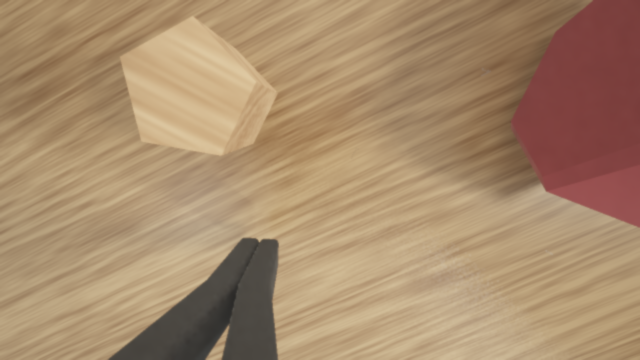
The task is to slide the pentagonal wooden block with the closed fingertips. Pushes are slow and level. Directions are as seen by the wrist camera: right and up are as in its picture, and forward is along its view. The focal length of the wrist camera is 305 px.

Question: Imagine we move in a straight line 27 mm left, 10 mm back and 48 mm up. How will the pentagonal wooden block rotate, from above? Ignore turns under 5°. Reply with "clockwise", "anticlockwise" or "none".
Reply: clockwise

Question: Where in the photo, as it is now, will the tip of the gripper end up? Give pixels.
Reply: [169, 110]

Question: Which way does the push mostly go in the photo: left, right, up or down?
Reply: up
